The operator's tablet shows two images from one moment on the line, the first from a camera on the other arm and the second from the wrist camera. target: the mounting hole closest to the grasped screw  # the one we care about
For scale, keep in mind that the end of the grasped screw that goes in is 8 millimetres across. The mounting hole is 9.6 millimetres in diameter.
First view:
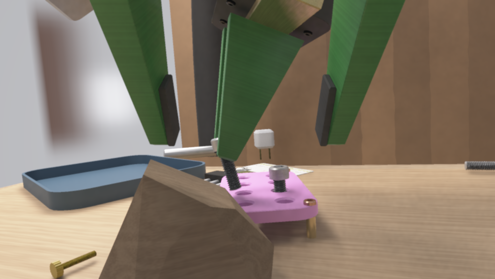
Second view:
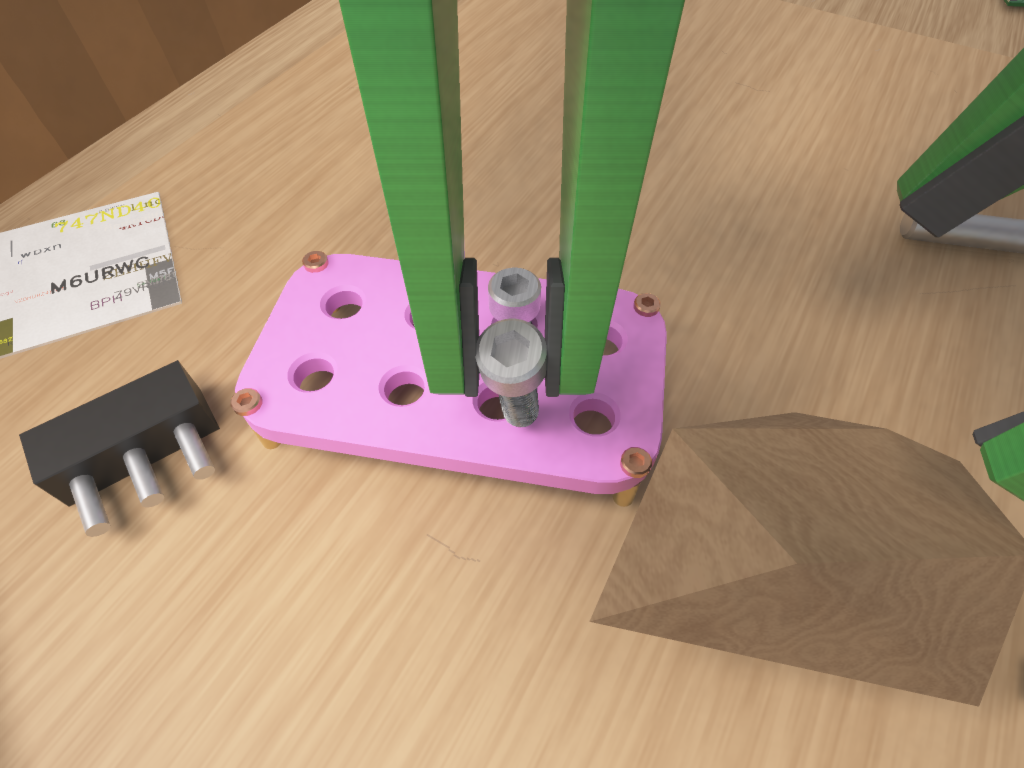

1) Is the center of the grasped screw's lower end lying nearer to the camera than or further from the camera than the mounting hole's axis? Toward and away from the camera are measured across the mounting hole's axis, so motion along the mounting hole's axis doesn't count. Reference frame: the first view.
Nearer
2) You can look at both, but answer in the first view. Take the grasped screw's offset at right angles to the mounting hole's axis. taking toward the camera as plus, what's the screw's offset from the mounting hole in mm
+6.1 mm
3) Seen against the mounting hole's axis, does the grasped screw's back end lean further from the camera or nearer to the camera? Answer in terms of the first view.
Further
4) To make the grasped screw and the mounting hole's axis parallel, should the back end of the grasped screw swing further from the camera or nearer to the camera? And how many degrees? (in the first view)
2 deg nearer
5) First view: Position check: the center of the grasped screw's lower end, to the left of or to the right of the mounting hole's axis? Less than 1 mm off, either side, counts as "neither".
Left
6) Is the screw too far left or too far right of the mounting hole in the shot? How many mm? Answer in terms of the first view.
Left, 4.9 mm
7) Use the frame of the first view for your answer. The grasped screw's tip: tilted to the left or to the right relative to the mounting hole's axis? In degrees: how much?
12 deg right
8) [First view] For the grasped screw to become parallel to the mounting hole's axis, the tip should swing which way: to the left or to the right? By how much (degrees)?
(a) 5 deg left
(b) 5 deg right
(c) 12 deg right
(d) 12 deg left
d
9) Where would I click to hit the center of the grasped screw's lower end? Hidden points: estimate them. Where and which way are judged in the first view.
[235, 188]
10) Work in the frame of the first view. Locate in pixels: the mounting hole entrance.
[243, 192]
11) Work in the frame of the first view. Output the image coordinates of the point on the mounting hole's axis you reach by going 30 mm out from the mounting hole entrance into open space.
[240, 144]
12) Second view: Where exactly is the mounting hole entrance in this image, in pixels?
[497, 399]
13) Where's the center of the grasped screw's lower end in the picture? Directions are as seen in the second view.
[521, 411]
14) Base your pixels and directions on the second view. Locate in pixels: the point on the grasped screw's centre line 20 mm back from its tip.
[515, 375]
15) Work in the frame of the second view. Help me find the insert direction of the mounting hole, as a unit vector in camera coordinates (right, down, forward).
[0.00, 0.56, 0.83]
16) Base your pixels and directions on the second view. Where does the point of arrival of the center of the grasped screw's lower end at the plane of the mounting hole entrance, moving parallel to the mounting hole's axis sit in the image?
[521, 421]
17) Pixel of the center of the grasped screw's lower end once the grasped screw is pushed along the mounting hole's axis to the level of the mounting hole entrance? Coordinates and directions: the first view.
[236, 195]
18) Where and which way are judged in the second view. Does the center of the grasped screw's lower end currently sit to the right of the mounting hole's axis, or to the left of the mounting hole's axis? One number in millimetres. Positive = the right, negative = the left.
5.3
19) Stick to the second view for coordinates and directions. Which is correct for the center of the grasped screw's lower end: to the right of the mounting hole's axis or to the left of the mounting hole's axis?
Right
